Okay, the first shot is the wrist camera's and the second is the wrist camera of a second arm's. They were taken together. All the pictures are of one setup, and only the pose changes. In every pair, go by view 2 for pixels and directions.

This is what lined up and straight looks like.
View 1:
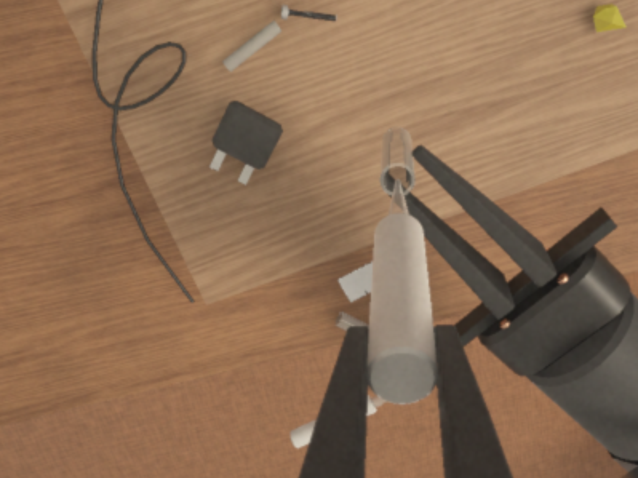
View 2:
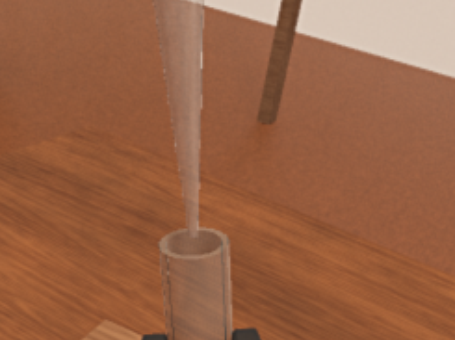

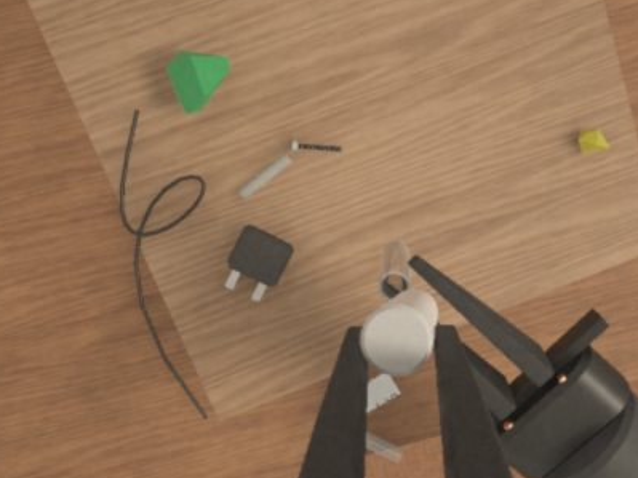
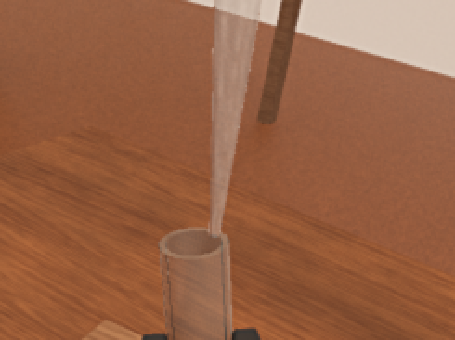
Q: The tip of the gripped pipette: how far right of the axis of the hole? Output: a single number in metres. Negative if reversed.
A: 0.004
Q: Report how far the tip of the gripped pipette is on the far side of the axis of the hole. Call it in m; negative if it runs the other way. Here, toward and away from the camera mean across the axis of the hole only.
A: -0.011
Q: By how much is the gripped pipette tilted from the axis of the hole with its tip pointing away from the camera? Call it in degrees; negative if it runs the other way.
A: -14
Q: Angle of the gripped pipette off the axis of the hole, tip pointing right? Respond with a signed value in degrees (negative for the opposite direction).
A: -9
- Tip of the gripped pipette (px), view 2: (214, 236)
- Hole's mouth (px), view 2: (193, 242)
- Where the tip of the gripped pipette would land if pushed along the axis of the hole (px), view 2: (215, 267)
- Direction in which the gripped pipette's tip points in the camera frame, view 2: [-0.08, 0.97, 0.23]

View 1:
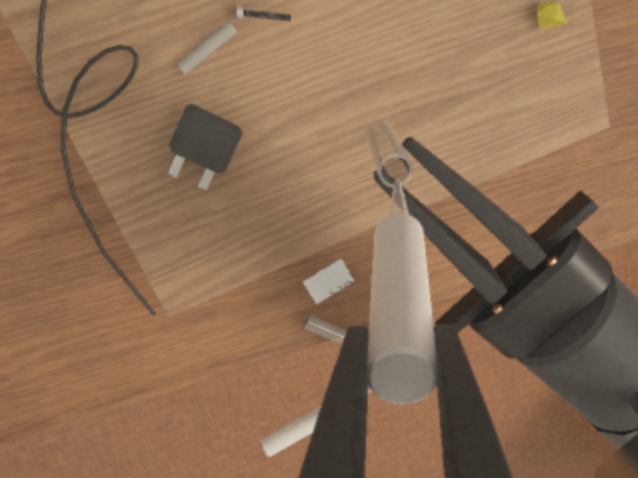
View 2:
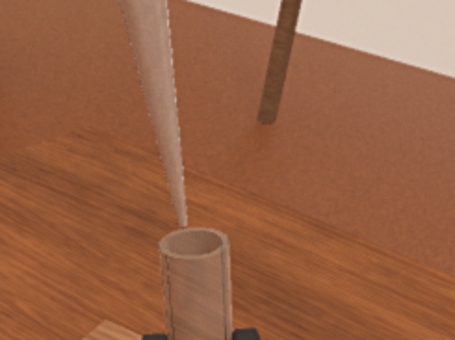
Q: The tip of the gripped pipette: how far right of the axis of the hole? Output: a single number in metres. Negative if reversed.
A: -0.002
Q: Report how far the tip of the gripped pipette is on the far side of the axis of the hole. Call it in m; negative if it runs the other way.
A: -0.002
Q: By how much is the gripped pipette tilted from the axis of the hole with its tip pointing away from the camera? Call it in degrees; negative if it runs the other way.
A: -5
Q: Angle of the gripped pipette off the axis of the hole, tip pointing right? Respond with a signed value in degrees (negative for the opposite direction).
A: 6
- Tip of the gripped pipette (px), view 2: (183, 225)
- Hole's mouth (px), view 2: (193, 242)
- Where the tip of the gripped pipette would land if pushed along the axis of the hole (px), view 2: (184, 247)
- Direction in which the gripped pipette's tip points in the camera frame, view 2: [0.17, 0.91, 0.37]

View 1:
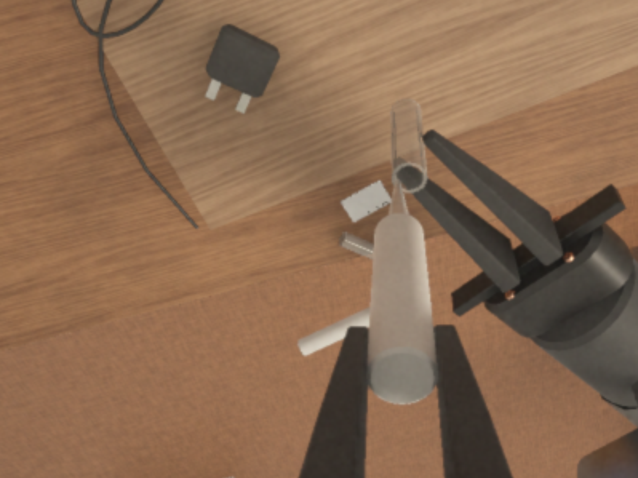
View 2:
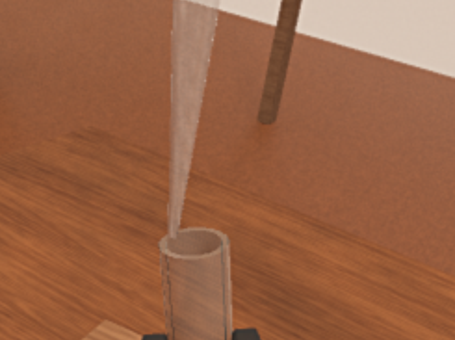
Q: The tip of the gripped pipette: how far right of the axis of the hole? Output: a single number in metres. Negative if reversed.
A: -0.004
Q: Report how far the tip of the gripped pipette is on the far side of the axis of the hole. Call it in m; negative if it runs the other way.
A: 0.003
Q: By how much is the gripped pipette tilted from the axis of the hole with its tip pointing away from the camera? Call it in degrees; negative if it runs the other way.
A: -10
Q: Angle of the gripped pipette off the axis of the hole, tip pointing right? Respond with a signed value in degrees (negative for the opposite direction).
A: -10
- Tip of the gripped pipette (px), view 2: (172, 237)
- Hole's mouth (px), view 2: (193, 242)
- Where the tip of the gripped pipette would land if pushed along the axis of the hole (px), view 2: (172, 238)
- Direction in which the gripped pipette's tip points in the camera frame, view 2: [-0.10, 0.95, 0.29]

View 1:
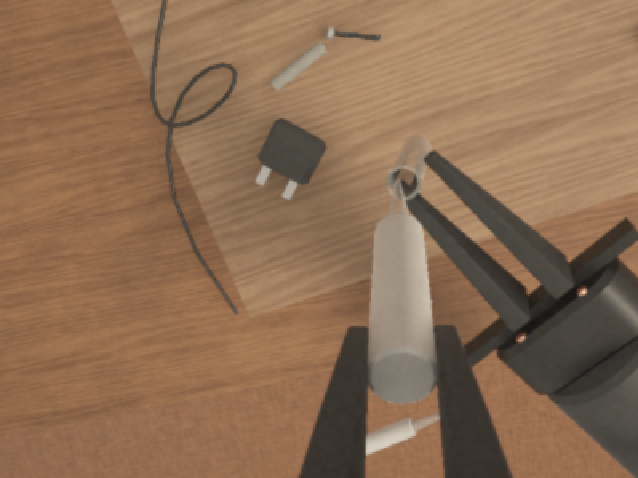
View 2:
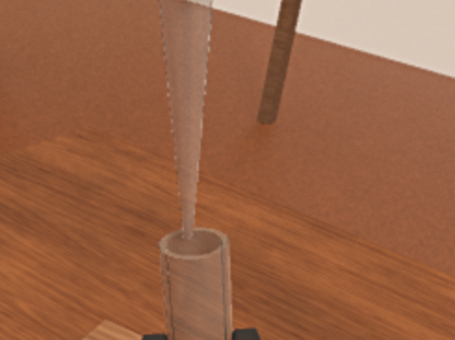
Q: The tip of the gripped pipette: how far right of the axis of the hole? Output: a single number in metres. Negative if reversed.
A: -0.001
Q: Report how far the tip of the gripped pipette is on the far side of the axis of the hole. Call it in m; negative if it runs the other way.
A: 0.002
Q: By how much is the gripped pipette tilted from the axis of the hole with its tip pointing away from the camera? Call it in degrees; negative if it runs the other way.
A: 8
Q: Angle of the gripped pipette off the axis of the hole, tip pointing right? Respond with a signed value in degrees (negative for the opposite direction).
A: -3
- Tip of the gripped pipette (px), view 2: (187, 237)
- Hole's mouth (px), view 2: (193, 242)
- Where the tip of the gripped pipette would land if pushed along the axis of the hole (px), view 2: (187, 238)
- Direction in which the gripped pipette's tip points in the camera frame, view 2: [0.02, 0.82, 0.57]
